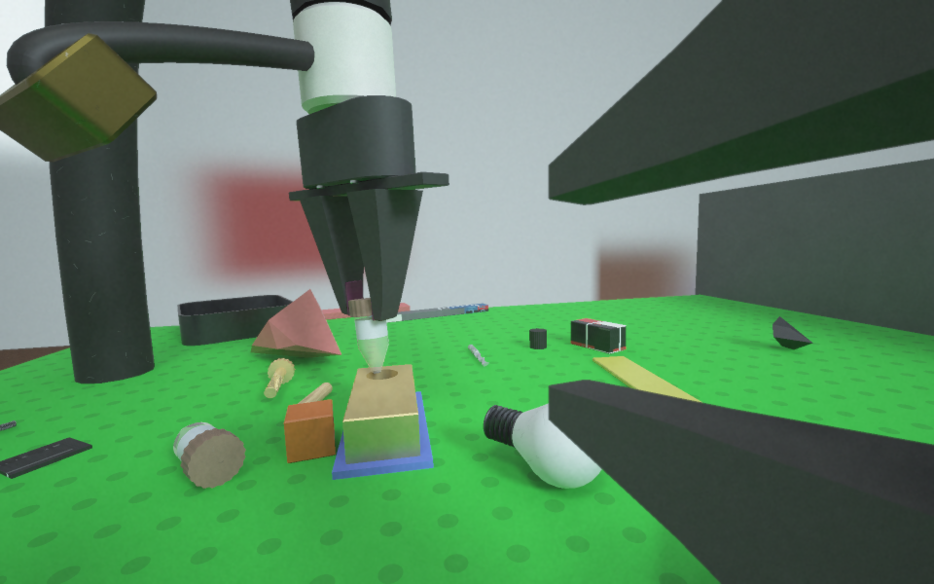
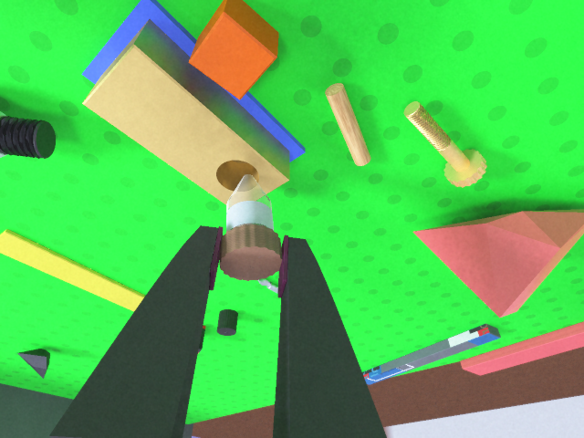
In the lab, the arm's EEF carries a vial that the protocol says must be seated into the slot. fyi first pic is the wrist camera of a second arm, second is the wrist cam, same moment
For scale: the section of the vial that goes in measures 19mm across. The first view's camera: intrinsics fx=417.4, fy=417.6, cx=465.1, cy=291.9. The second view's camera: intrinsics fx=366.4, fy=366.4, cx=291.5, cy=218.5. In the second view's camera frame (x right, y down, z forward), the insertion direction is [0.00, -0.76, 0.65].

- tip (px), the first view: (376, 372)
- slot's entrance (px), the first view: (382, 374)
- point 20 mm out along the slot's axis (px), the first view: (380, 342)
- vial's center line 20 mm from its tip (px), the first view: (373, 341)
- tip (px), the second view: (248, 177)
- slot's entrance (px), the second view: (237, 176)
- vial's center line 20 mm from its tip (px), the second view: (249, 211)
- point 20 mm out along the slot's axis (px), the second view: (233, 209)
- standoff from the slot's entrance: 0 mm
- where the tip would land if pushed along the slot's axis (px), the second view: (248, 177)
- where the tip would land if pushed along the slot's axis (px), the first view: (376, 373)
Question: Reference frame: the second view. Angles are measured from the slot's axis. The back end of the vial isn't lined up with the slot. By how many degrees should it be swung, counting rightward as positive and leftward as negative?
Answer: -6°
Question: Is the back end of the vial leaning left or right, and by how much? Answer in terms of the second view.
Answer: Right, 6°
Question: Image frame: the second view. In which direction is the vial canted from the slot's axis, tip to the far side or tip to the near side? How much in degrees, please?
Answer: 0°
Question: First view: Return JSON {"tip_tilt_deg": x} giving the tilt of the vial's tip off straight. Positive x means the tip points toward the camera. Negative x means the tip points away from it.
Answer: {"tip_tilt_deg": 5}
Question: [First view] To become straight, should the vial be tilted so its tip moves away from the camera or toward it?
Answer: It should be tilted so its tip moves away from the camera.
